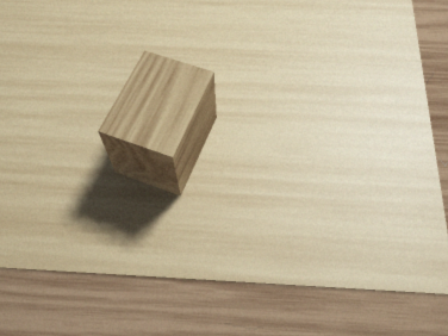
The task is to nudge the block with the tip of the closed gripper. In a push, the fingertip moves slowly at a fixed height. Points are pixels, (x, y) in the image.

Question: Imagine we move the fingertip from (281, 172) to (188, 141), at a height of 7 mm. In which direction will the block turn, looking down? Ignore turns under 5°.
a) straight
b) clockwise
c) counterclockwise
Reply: a
